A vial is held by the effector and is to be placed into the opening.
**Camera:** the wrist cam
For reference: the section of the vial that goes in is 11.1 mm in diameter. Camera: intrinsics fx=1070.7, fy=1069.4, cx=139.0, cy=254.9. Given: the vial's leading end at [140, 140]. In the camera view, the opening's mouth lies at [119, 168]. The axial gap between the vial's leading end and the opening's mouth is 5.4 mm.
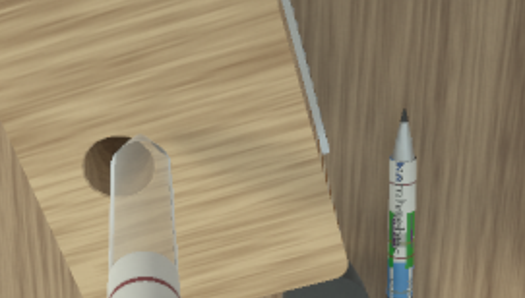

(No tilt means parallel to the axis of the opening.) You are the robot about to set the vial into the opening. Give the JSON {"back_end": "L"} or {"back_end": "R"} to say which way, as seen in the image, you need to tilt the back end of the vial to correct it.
{"back_end": "L"}
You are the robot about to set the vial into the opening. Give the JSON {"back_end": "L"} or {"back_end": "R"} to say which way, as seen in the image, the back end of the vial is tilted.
{"back_end": "R"}
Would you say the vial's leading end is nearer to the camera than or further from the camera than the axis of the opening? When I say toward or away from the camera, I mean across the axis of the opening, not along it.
nearer
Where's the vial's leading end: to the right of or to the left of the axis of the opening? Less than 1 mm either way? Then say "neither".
right
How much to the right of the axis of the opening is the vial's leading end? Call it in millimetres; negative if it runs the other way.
3.9
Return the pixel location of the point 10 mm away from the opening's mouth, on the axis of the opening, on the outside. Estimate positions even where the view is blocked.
[117, 195]
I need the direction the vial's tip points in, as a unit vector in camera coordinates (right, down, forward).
[-0.01, -0.58, 0.81]
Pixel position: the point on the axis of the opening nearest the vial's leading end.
[118, 182]
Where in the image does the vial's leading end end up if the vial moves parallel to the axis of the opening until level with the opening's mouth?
[140, 126]
